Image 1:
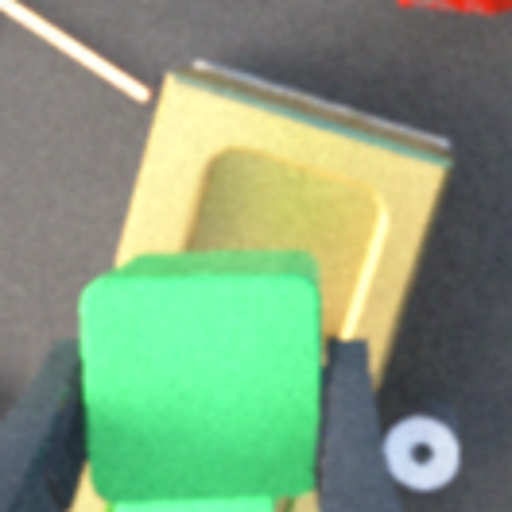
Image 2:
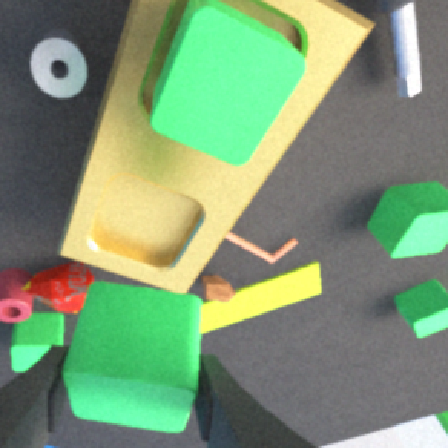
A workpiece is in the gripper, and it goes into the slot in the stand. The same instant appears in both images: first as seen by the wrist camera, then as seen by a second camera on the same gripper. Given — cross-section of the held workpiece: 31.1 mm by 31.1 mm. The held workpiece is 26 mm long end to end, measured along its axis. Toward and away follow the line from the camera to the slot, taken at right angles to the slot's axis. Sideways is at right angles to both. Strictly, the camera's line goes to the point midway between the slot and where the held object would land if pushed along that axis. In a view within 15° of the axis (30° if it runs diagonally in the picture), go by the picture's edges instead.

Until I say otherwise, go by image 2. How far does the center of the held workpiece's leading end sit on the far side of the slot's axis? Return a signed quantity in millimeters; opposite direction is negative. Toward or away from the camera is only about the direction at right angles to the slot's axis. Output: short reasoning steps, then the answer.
Image 2: leading end at x=143, y=318, slot at x=144, y=228
Image 1: leading end at x=225, y=344, slot at x=277, y=253
Let g be the gap along the axis, d the offset away from image 2's camera, and s the offset to the right in image 2
s ≈ 2.9 mm
In image 2 it looks 26.7 mm out along the axis: 0.6 g + 0.8 d - 0.01 s = 26.7
In image 1 it looks 17.0 mm out along the axis: 0.26 g - 0.87 d + 0.41 s = 17.0
Solving: g = 49.2 mm, d = -3.5 mm
=> -3.5

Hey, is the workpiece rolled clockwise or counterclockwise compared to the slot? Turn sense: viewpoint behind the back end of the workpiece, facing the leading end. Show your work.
Across its leading end, its midline runs from x=93, y=311 to x=193, y=326
Matched to the slot, that would run from x=95, y=302 to x=188, y=333
So it's rolled about 18° counterclockwise
=> counterclockwise

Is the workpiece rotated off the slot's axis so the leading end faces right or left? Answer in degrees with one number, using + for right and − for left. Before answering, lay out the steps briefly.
Leading end at x=143, y=318
20 mm back along its center line: x=132, y=382
If it were straight, that would be at x=137, y=379
The difference has a component of 5.0 px left
At about 3.84 px/mm, that's 5.0 / 3.84 = 1.3 mm
Its back end leans asin(1.3 / 20) = 4° that way, so its leading end points right
=> 4

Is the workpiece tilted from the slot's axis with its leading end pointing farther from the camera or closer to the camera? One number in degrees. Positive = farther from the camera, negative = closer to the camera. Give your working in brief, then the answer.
Leading end at x=143, y=318
20 mm back along its center line: x=132, y=382
If it were straight, that would be at x=137, y=379
The difference has a component of 4.1 px farther from the camera
At about 1.99 px/mm, that's 4.1 / 1.99 = 2.1 mm
Its back end leans asin(2.1 / 20) = 6° that way, so its leading end points closer to the camera
=> -6
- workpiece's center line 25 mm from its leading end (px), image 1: x=205, y=388
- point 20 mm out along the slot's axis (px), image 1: x=265, y=278
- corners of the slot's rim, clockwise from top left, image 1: x=215, y=143, x=389, y=197, x=336, y=358, x=167, y=309
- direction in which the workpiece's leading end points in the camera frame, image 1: [-0.10, -0.10, 0.99]
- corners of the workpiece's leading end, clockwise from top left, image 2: x=90, y=279, x=201, y=295, x=186, y=350, x=96, y=337
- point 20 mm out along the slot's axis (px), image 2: x=140, y=261
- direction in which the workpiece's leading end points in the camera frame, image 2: [0.13, -0.75, 0.65]
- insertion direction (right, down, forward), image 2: [0.05, -0.69, 0.72]
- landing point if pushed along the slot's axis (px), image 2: x=151, y=222
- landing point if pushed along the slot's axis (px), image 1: x=264, y=268
